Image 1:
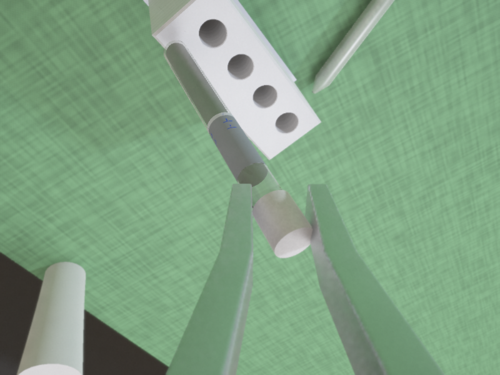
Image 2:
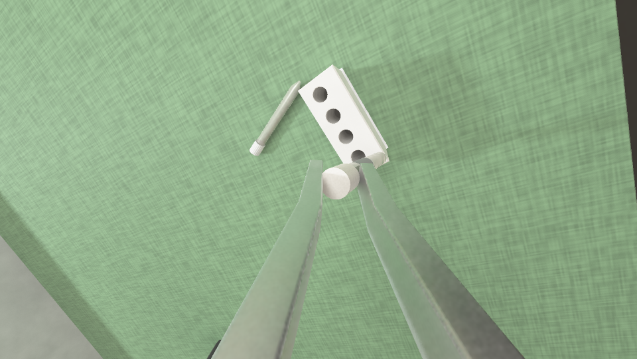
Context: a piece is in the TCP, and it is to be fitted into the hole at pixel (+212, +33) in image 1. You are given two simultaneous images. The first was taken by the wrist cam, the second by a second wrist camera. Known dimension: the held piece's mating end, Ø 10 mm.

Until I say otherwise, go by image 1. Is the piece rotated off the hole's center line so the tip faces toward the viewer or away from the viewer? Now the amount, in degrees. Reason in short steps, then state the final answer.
Tip at (174, 50)
50 mm back along its center line: (219, 122)
If it were straight, that would be at (186, 108)
The difference has a component of 26.3 px away from the viewer
At about 2.71 px/mm, that's 26.3 / 2.71 = 9.7 mm
Its back end leans asin(9.7 / 50) = 11° that way, so its tip points toward the viewer
Answer: toward, 11 degrees
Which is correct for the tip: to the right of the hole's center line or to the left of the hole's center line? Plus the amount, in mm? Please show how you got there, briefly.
Tip at (174, 50), hole at (212, 33)
Gap along the axis ≈ 7.5 mm
Pushed straight in, it lands at (173, 44)
Its miss has a component of 40.7 px to the left
Scale that way ≈ 2.37 px/mm
Offset = 40.7 / 2.37 = 17.2 mm
Answer: left, 17.2 mm
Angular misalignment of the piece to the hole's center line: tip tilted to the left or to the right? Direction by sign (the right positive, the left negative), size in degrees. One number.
-10
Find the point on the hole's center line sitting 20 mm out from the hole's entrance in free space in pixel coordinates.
(220, 51)
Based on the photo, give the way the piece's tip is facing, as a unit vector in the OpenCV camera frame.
[-0.41, -0.68, 0.61]
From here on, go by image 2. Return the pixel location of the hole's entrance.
(358, 157)
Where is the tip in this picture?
(379, 158)
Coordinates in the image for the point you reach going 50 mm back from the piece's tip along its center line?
(366, 166)
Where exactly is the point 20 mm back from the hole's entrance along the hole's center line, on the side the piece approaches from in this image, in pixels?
(356, 164)
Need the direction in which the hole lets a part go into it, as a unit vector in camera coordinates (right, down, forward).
[0.23, -0.32, 0.92]
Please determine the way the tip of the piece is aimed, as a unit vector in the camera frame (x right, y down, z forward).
[0.42, -0.14, 0.89]
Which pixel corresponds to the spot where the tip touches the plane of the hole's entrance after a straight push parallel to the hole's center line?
(379, 155)
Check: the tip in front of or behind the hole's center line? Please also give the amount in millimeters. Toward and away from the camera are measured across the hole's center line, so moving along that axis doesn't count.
in front, 1.7 mm
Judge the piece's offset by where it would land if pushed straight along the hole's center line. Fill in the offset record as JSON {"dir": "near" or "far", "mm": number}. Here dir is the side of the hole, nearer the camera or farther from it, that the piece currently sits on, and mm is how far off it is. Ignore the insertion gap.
{"dir": "near", "mm": 1.7}
